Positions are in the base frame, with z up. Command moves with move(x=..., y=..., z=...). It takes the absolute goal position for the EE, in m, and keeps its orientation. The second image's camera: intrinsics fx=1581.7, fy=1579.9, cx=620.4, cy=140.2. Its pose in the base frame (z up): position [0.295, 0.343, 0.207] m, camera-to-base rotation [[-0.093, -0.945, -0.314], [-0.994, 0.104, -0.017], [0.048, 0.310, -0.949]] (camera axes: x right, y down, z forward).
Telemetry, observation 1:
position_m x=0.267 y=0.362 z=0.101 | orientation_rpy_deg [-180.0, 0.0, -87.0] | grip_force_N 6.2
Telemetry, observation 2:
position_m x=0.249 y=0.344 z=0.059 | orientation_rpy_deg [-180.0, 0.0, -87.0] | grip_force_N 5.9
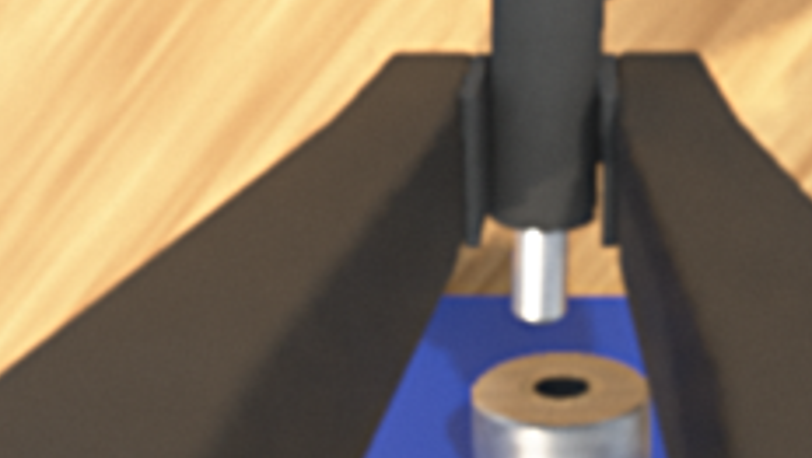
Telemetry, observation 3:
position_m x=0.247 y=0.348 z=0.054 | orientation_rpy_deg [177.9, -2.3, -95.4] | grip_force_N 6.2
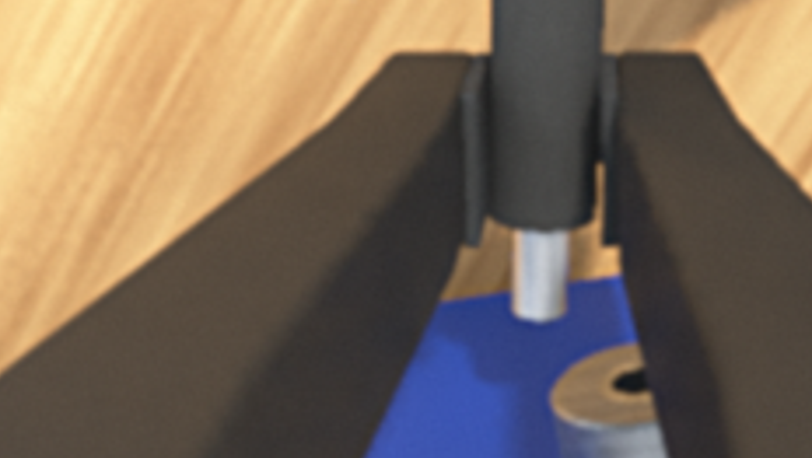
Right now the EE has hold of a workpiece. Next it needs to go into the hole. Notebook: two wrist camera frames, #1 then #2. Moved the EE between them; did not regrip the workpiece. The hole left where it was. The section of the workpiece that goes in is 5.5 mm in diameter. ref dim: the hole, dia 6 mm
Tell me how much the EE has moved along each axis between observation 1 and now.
x=-0.020 y=-0.014 z=-0.047

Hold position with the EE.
move(x=0.247, y=0.348, z=0.054)

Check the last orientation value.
[177.9, -2.3, -95.4]
